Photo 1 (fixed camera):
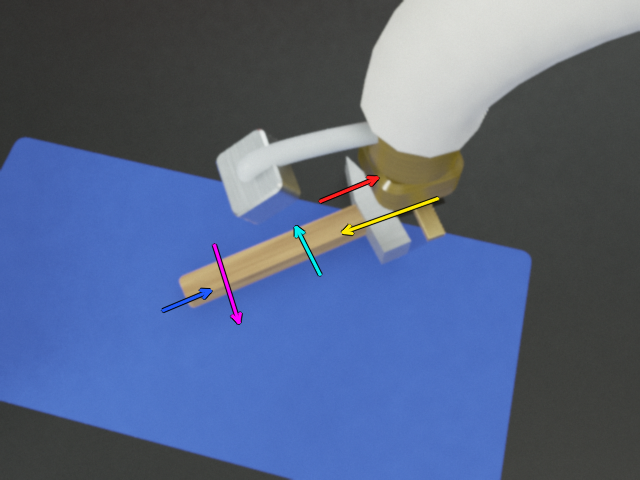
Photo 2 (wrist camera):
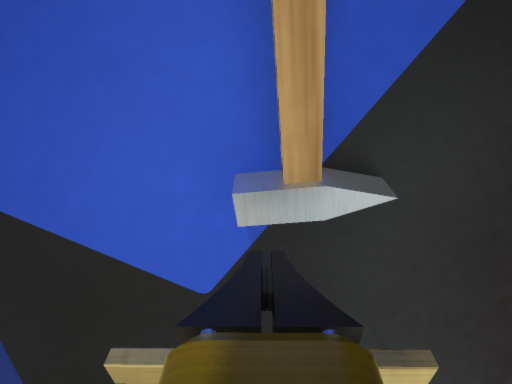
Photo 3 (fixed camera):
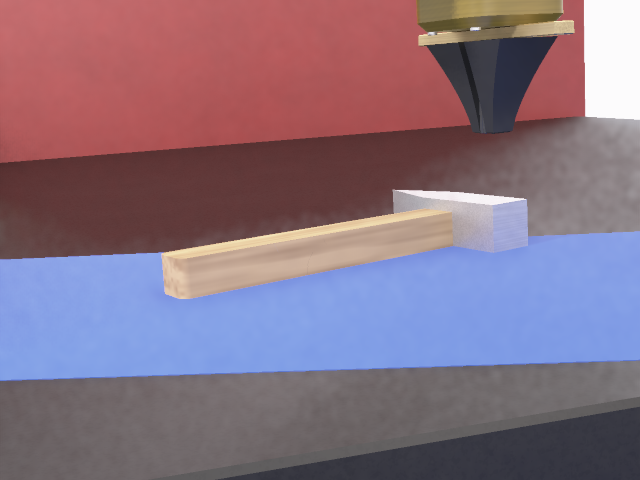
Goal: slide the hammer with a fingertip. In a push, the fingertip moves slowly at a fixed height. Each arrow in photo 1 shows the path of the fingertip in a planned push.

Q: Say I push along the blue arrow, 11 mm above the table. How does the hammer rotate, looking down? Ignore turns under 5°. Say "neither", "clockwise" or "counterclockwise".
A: neither
